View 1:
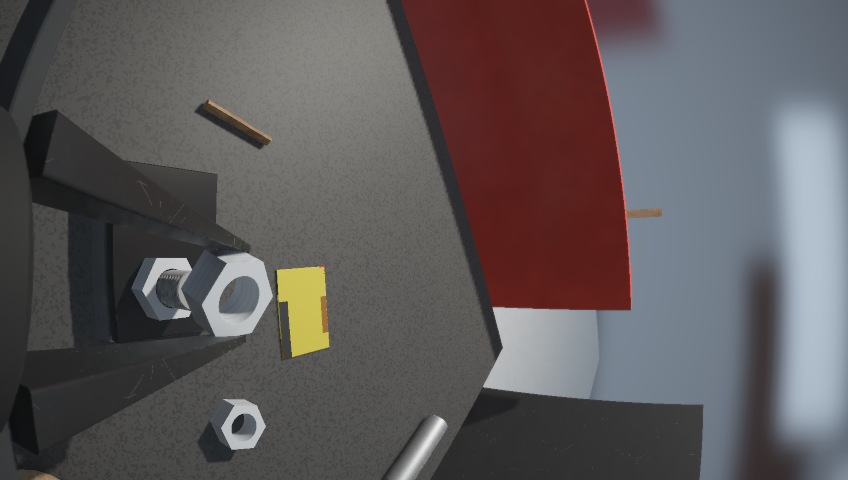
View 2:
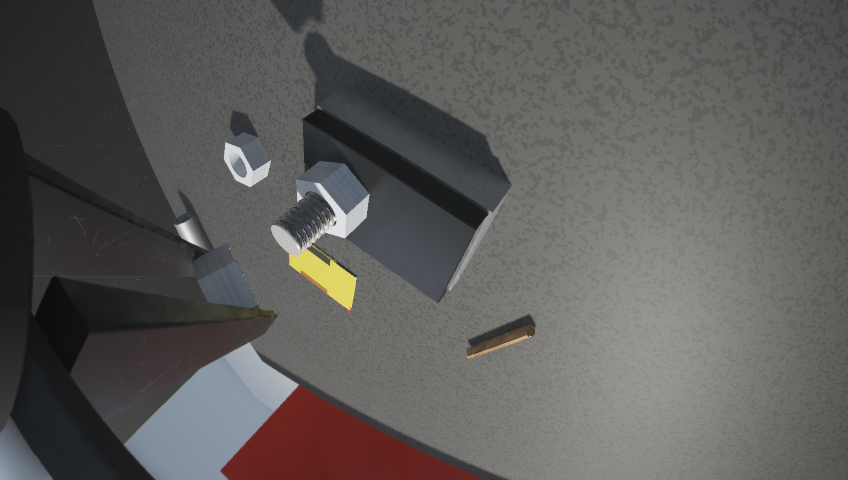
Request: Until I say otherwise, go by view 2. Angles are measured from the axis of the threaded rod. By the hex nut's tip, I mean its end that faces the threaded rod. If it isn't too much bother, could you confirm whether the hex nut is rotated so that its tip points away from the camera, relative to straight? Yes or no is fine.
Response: No

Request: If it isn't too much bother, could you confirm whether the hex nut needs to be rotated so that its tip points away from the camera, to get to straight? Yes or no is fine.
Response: Yes

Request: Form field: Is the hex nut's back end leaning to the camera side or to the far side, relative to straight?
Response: The back end leans 10° to the far side.

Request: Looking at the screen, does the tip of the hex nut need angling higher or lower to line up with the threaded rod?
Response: Higher

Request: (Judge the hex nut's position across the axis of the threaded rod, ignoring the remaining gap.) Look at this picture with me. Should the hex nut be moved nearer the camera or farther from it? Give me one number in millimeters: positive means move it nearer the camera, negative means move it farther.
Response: -6 mm

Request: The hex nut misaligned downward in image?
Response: Yes

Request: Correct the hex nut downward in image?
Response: No
